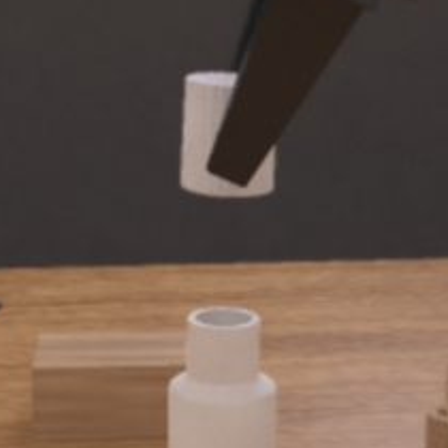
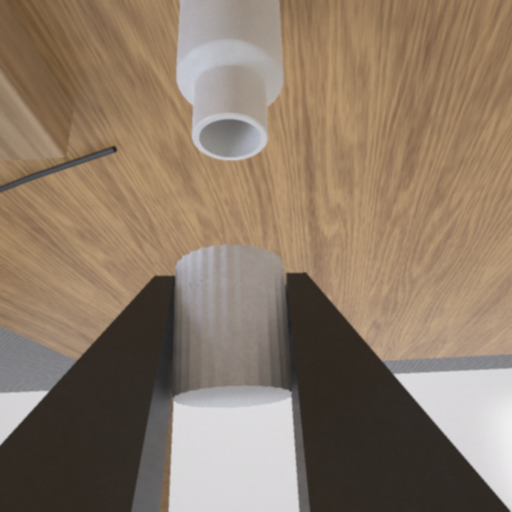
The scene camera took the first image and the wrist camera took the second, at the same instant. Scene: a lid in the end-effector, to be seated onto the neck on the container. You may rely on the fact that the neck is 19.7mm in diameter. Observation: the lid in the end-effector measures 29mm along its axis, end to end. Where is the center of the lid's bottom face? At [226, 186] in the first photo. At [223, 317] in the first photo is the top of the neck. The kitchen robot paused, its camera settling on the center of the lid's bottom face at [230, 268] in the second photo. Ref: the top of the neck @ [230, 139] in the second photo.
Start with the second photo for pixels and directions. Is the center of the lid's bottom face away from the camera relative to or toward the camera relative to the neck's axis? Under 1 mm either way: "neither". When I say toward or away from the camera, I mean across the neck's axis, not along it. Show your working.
The second photo: leading end at [230, 268], neck at [230, 139]
The first photo: leading end at [226, 186], neck at [223, 317]
Let g be the gap along the axis, d the offset away from the second photo's camera, and s the offset to the right in the second photo
s ≈ 0.0 mm
In the second photo it looks 28.9 mm out along the axis: 0.8 g + 0.6 d = 28.9
In the first photo it looks 0.3 mm across the axis (right is positive): -1.0 d - 0.03 s = 0.3
Solving: g = 36.3 mm, d = -0.3 mm
=> neither
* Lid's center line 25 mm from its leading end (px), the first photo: [231, 94]
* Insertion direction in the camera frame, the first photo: [-0.01, 0.99, 0.11]
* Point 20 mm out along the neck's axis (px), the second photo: [230, 206]
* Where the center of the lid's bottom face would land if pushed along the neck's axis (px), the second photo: [230, 138]
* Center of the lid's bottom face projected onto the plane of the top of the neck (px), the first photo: [224, 317]
